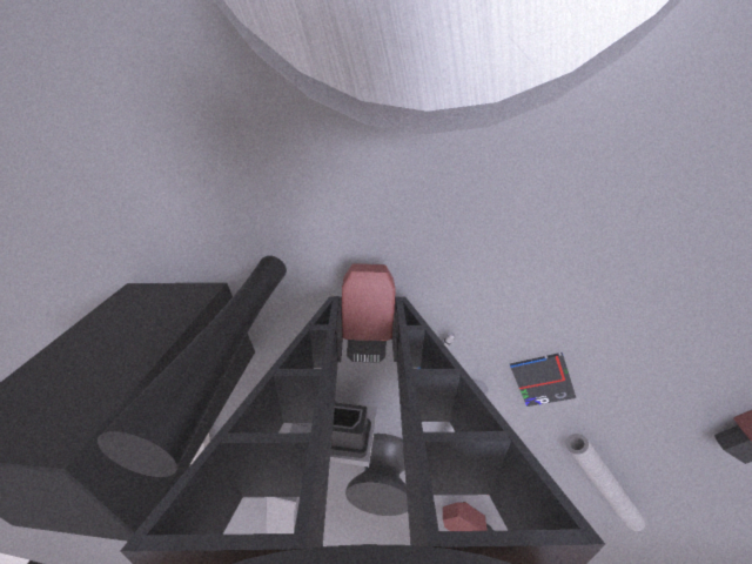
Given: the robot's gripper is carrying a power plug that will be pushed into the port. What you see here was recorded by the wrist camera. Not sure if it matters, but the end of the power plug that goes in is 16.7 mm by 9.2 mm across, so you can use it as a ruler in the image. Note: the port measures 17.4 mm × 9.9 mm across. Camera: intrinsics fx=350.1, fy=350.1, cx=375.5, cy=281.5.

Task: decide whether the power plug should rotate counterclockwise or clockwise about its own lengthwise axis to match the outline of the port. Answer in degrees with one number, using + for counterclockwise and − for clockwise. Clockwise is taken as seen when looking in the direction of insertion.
-9

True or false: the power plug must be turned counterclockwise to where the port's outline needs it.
False
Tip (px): (366, 356)
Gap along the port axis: 45 mm

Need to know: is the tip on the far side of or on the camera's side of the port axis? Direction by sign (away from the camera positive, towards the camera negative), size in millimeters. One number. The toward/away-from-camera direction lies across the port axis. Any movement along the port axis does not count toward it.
-2

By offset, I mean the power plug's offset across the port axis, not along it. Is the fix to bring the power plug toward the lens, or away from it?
Away from the lens, 2 mm.

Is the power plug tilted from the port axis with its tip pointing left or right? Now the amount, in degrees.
Left, 3 degrees

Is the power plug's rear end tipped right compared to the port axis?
Yes
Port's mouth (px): (342, 417)
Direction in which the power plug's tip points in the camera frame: [-0.04, 0.92, 0.38]

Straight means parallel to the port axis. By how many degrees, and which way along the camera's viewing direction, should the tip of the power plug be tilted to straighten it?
12° away from the camera

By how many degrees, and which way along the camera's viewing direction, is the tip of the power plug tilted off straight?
12° toward the camera
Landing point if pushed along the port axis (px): (367, 418)
